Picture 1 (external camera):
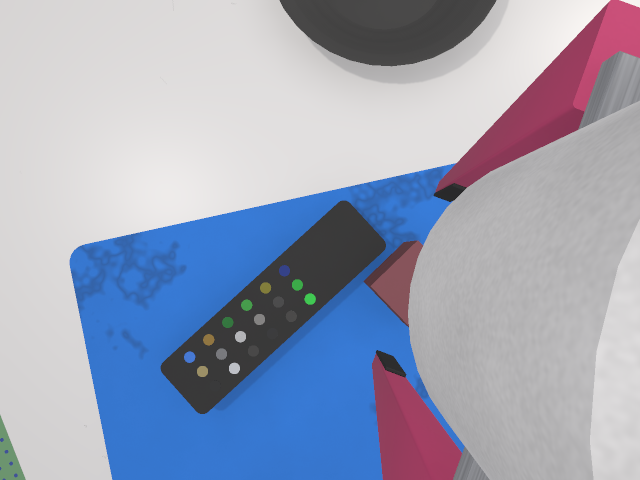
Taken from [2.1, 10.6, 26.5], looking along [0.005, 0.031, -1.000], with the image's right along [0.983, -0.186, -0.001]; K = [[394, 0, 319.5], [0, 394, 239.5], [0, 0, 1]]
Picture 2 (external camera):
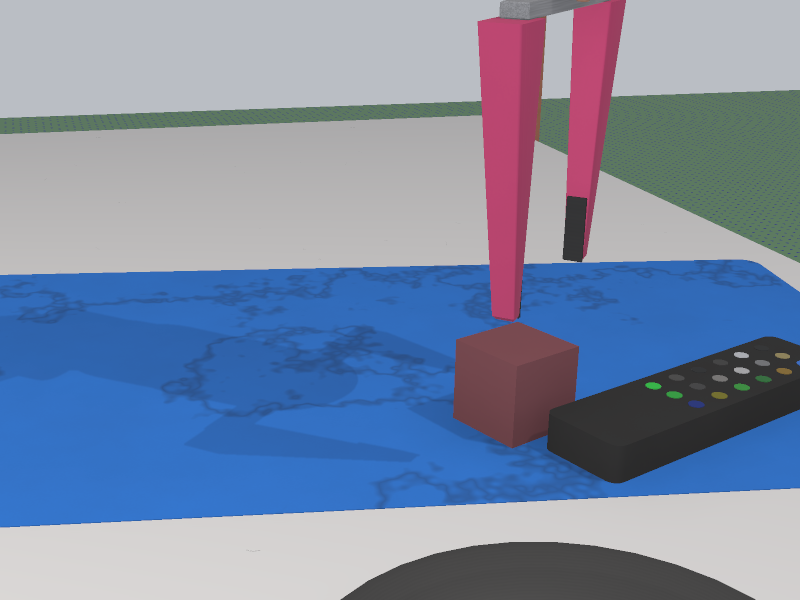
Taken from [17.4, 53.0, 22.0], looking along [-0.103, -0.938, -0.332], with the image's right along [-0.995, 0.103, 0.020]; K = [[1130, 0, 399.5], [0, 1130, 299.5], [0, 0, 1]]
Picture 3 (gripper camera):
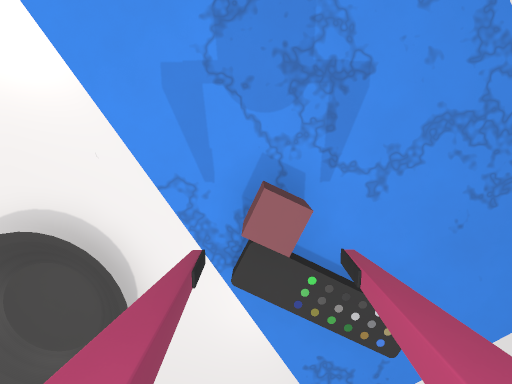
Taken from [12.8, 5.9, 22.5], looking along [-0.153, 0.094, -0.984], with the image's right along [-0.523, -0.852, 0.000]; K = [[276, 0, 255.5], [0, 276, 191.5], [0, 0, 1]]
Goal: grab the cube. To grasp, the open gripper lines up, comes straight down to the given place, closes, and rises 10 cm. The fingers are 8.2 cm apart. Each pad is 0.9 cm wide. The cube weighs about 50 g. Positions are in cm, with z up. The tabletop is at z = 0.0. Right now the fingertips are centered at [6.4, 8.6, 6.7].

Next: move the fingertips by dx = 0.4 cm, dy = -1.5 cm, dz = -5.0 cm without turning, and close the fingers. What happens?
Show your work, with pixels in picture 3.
Open fingertips: [230, 216] and [336, 215]
Their height above the table: 1.7 cm
Way in: clear.
The fingers overlap it by 2.1 cm from their tips.
Width at the pads: 4.4 cm
Once gripped, the pads press on it about 20° from head-on.
Weight: about 50 g
Center of mass: [275, 216], 0.1 cm horizontally from the middle of where it's gripped
The pads can hold that.
Answer: It's held firmly, and lifts cleanly.

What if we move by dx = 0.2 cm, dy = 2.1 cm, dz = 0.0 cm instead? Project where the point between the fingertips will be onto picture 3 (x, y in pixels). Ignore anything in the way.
[241, 270]

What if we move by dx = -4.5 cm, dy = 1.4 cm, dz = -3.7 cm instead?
[283, 291]
